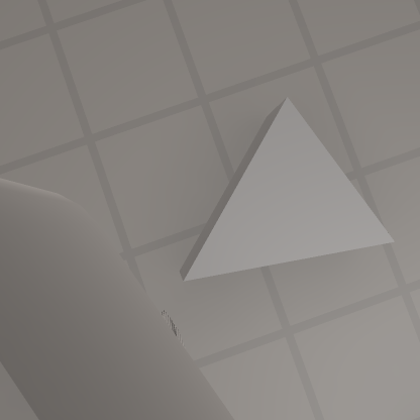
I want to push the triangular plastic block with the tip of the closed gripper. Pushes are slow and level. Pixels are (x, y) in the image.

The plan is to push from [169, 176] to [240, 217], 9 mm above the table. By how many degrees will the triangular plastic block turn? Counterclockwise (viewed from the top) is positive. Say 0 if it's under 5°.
17
